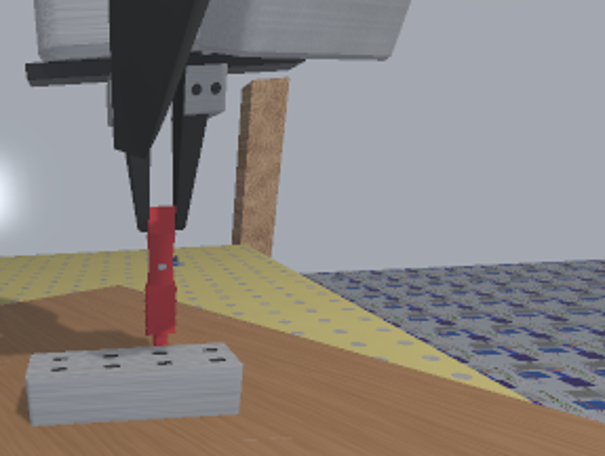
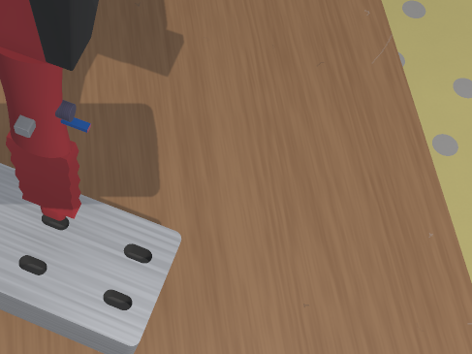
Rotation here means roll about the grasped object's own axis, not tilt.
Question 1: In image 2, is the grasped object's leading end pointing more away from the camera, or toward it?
away

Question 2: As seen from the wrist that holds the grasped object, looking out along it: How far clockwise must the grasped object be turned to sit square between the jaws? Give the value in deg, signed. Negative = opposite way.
0
